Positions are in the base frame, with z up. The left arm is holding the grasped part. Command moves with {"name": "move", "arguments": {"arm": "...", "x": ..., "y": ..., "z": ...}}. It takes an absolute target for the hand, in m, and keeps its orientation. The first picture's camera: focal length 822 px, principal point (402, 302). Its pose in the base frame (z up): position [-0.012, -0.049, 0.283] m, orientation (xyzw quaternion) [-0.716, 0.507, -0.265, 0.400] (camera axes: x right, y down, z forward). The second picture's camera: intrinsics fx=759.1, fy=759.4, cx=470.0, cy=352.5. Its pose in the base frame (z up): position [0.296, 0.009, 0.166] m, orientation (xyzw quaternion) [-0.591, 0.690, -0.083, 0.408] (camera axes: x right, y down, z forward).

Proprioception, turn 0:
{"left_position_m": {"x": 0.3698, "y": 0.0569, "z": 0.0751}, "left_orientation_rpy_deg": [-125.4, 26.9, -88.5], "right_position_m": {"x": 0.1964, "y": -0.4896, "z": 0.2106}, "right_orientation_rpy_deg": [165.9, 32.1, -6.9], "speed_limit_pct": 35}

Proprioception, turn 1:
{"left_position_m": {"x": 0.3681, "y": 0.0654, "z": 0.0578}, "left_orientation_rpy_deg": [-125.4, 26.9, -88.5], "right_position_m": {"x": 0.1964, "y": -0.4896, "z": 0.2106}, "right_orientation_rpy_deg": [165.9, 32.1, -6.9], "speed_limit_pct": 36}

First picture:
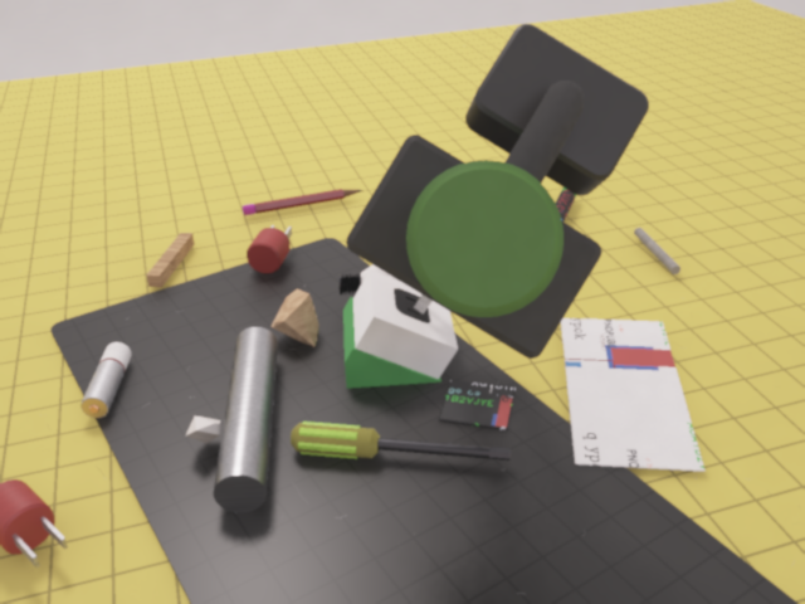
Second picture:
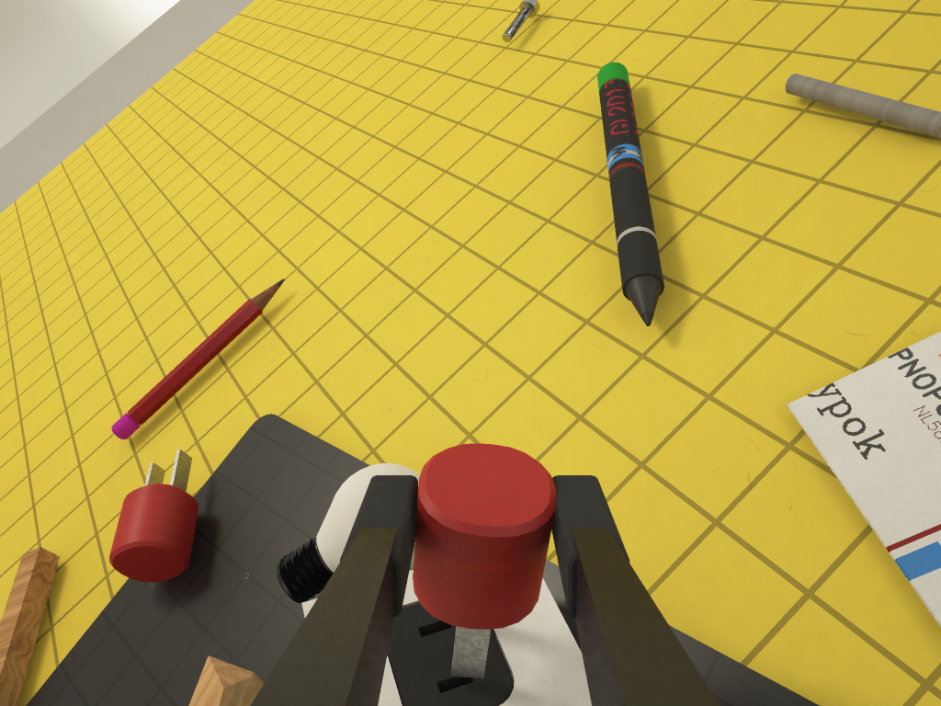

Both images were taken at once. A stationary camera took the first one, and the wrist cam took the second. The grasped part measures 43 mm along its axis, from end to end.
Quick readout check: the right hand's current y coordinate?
-0.4896 m
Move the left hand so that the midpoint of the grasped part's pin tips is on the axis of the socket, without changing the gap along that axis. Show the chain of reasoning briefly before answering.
Now at {"x": 0.3681, "y": 0.0654, "z": 0.0578}
Move by {"x": -0.0008, "y": 0.0039, "z": 0.0021}
x: 0.3681 - 0.0008 = 0.3673
y: 0.0654 + 0.0039 = 0.0693
z: 0.0578 + 0.0021 = 0.0599
Final answer: {"name": "move", "arguments": {"arm": "left", "x": 0.3673, "y": 0.0693, "z": 0.0599}}
